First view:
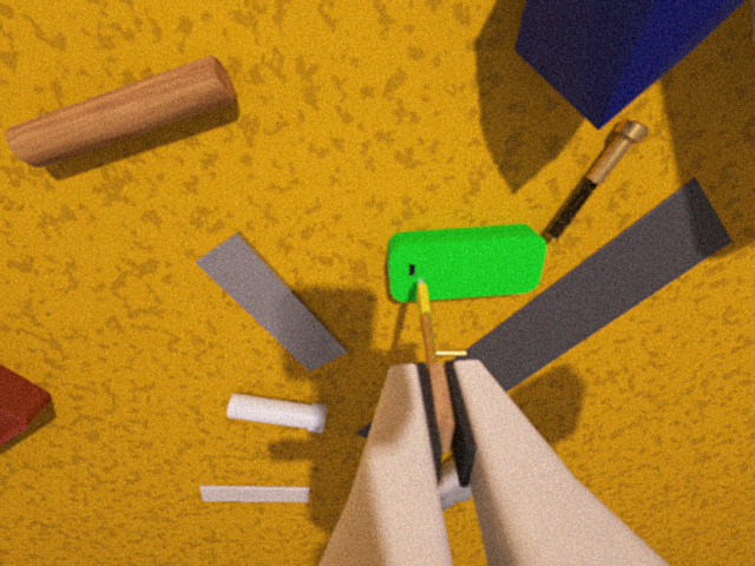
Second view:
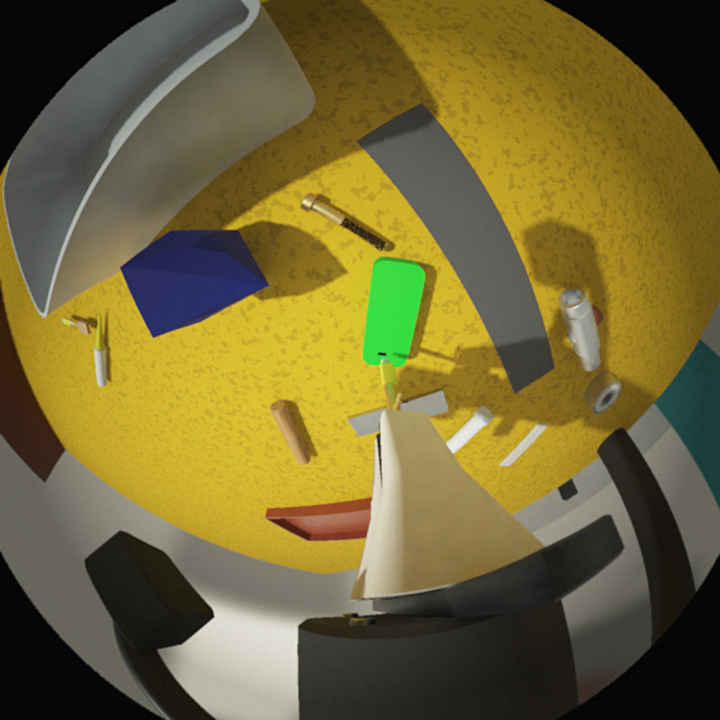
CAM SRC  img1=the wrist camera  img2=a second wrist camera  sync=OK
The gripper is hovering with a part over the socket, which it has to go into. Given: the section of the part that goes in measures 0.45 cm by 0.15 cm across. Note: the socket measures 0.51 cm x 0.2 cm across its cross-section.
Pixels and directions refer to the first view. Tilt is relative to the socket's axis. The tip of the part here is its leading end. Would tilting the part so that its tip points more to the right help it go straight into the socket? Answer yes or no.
no
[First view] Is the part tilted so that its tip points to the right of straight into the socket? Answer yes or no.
yes
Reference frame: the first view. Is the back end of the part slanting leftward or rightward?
It slants leftward.
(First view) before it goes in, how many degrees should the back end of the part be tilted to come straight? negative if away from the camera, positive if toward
+3°
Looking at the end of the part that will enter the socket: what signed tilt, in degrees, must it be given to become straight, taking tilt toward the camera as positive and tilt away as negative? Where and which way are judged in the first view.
-3°
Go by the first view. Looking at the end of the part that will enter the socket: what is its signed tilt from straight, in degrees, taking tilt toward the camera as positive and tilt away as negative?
3°
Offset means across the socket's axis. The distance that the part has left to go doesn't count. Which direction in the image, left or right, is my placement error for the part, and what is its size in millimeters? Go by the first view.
Right, 1.7 mm
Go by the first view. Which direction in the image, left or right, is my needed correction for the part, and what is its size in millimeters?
Left, 1.7 mm
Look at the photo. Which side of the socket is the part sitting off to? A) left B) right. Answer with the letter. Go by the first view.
B
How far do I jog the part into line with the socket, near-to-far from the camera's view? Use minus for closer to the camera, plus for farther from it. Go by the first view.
-1.5 mm
